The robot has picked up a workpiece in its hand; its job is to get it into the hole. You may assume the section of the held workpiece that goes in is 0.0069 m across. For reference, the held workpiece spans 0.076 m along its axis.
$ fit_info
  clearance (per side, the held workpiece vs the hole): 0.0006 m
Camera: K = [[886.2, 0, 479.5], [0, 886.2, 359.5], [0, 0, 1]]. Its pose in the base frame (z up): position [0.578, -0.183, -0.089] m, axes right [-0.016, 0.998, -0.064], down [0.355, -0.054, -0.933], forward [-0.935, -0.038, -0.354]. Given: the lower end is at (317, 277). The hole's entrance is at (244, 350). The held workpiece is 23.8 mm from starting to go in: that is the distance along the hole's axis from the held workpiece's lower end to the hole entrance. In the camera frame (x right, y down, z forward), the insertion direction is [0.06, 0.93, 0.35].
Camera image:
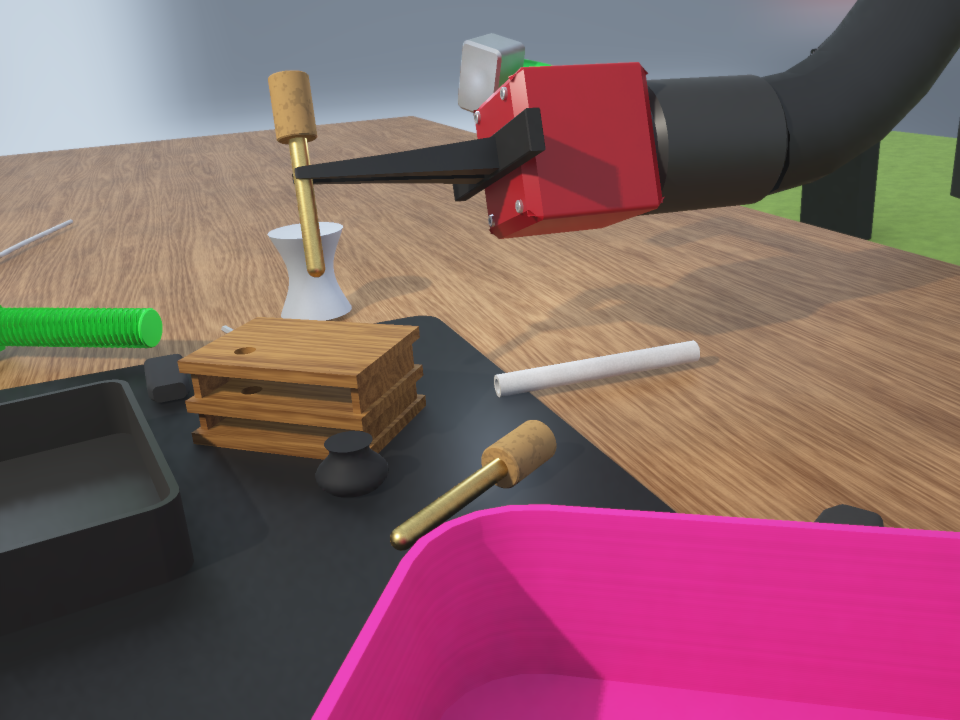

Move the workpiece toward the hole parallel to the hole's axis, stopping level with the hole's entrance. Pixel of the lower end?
(325, 336)
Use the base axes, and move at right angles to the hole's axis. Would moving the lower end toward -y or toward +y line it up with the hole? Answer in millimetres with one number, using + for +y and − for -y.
-28.6
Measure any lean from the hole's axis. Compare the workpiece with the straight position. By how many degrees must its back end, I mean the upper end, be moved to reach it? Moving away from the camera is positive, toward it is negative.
-19°
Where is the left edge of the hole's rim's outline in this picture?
(233, 352)
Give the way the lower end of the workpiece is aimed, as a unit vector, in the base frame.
[0.32, 0.08, -0.94]
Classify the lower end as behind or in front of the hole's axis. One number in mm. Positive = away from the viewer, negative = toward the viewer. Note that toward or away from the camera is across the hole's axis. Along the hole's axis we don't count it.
3.7
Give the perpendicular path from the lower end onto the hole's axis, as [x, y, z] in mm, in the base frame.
[11.6, -28.6, 0.0]
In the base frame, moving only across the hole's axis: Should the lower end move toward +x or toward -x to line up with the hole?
+x
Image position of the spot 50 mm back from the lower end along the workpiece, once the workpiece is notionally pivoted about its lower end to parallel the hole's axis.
(299, 143)
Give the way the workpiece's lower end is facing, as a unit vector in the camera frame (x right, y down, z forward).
[0.14, 0.99, 0.03]
